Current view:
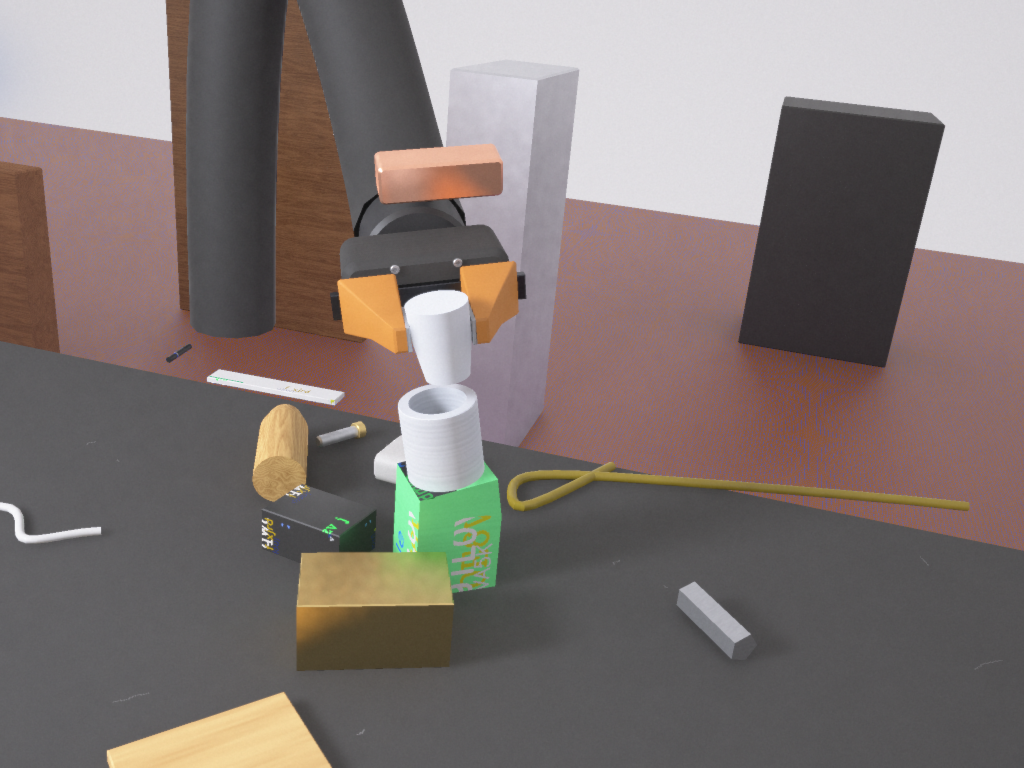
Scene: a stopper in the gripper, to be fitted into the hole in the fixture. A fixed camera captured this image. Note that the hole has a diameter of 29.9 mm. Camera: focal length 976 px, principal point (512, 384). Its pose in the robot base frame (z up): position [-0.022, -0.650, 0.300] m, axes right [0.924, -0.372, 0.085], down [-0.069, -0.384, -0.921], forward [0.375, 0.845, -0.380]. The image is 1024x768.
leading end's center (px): (447, 375)
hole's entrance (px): (437, 400)
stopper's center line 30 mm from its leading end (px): (439, 321)
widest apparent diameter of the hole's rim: 58 px
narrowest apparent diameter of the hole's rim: 26 px
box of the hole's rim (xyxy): [408, 387, 466, 414]
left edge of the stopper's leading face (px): (425, 378)
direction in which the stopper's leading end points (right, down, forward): [0.11, 0.89, 0.45]
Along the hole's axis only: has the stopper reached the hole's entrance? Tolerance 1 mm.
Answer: no
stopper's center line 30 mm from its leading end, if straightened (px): (441, 320)
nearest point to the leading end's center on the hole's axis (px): (434, 378)
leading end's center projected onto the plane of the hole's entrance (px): (450, 396)
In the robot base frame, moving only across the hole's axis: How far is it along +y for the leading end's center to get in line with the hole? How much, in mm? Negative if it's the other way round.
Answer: -0.6
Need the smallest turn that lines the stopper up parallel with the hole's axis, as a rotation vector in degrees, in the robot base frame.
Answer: [0, 2, 0]
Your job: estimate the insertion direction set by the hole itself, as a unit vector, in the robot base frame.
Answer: [0.18, 0.00, -0.98]
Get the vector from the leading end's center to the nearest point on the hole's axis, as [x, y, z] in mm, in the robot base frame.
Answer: [-7.2, -0.6, -1.3]
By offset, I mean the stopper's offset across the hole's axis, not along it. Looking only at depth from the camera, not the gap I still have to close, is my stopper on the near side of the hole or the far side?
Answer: It's on the far side.
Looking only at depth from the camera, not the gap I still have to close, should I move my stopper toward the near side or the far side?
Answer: Toward the near side.
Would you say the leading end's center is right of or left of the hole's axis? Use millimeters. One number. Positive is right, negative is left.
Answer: 6.9
